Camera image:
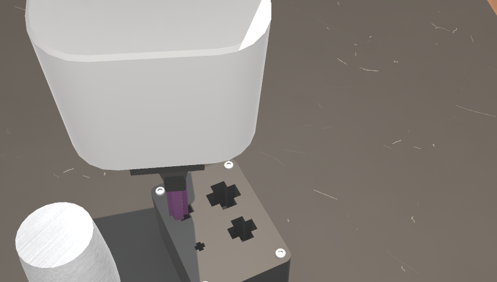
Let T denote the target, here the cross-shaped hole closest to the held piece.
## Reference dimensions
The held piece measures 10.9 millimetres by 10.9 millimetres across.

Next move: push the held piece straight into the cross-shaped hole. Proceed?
Not yet. Swing the held piece's tail end 12° away from the camera, pivoting on its leading end. Roll it 19° counterclockwise, as seen from its tail end. Shift the held piece 2.2 mm right. Then guide it straight in.
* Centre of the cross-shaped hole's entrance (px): (182,211)
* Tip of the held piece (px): (178,211)
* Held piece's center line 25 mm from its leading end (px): (176,192)
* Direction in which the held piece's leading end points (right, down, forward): [-0.06, 0.50, 0.86]
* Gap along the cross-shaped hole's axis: 1.3 mm
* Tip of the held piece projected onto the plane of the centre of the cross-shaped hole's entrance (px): (178,212)
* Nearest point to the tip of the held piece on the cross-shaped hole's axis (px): (182,209)
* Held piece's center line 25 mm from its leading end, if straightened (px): (174,184)
